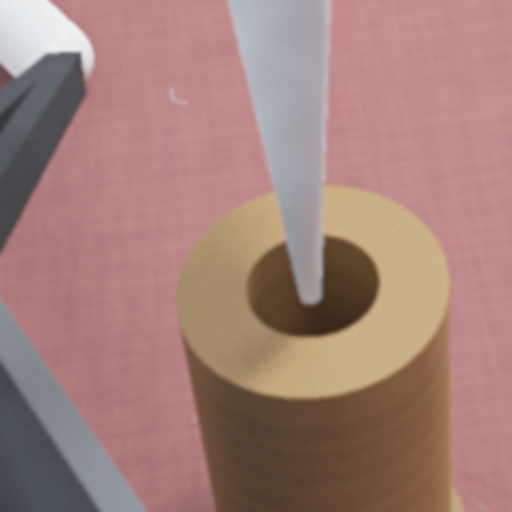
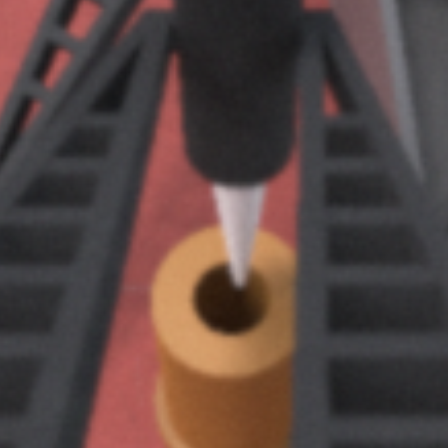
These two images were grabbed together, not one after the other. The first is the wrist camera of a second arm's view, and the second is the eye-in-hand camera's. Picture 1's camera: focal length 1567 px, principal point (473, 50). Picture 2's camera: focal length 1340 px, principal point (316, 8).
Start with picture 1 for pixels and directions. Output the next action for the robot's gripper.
Move the held nozzle 2.7 mm away from the camera. Then guide it straight in.
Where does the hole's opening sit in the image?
(313, 284)
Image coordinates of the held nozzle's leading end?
(310, 296)
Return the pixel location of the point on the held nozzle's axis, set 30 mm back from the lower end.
(285, 55)
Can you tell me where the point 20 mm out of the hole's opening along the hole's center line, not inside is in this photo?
(298, 135)
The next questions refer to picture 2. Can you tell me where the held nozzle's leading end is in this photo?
(240, 280)
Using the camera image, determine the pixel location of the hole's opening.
(231, 298)
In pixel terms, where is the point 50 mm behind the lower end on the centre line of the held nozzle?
(239, 122)
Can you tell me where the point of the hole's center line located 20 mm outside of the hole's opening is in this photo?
(230, 244)
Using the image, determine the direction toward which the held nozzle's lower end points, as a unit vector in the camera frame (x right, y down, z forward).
[-0.04, 0.57, 0.82]
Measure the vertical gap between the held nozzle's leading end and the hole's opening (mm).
1.7 mm
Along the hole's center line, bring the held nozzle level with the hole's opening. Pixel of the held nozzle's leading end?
(240, 284)
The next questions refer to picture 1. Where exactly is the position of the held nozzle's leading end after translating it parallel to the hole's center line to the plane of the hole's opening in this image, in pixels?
(311, 307)
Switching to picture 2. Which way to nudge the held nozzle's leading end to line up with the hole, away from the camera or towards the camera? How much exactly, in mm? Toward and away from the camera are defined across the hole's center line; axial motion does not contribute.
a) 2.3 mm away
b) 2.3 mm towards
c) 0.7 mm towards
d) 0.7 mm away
b
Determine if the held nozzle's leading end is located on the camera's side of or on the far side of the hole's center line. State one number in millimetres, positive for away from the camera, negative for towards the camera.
+2.3
